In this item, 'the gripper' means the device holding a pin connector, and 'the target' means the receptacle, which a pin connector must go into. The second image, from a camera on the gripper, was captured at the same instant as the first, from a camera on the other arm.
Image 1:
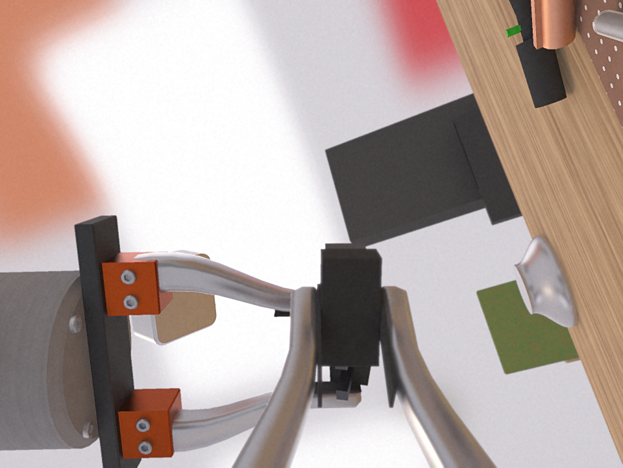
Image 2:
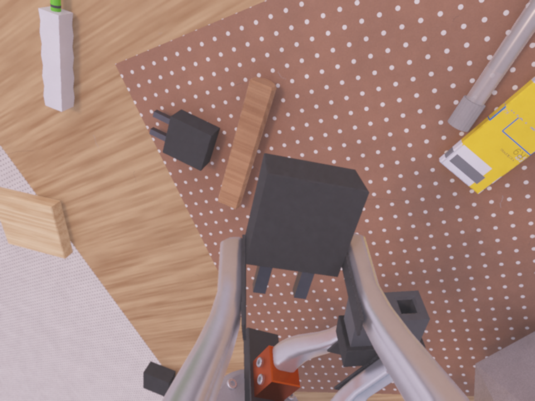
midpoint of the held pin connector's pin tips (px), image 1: (341, 380)
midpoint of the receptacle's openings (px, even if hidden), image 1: (343, 283)
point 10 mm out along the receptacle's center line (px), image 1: (341, 273)
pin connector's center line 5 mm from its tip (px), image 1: (344, 369)
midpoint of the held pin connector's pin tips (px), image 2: (279, 291)
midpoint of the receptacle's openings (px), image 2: (388, 306)
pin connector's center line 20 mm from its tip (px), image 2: (296, 234)
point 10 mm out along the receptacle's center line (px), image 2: (394, 286)
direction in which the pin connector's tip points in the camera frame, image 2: [-0.22, 0.87, 0.45]
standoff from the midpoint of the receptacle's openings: 10.2 mm
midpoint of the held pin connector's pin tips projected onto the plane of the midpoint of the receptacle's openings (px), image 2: (278, 311)
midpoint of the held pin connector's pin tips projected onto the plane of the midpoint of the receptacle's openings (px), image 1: (343, 397)
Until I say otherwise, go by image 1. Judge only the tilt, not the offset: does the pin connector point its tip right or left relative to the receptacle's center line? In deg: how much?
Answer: 15.1 degrees left
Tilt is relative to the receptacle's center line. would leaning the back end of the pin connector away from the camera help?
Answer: yes
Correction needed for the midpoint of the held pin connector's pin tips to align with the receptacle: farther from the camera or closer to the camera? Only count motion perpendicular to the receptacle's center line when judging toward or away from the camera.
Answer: closer
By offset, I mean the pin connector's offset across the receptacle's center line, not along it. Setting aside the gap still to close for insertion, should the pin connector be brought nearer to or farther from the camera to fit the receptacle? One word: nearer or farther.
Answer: nearer
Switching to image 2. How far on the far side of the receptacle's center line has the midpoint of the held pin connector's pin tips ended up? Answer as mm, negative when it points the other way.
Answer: -10.2
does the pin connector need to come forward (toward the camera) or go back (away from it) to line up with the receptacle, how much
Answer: back, 10.2 mm
